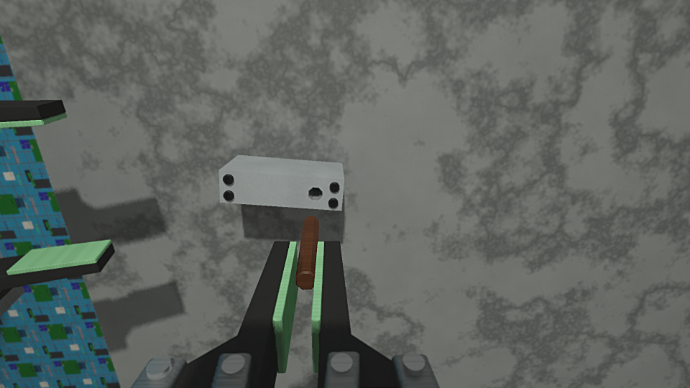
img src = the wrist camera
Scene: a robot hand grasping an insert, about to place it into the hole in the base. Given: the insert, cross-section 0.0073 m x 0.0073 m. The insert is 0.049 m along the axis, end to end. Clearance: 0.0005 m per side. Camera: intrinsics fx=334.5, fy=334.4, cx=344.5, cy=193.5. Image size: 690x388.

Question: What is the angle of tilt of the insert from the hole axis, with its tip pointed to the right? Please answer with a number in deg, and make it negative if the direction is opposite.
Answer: -1

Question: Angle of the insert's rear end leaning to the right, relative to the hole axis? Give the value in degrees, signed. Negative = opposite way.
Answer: 1

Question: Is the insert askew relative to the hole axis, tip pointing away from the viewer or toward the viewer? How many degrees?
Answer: 0°
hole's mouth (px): (315, 194)
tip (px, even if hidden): (311, 222)
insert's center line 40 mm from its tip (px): (307, 266)
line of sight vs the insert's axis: 24°
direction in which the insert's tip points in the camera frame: [-0.06, -0.32, 0.94]
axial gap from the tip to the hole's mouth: 42 mm
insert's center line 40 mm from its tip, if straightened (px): (305, 266)
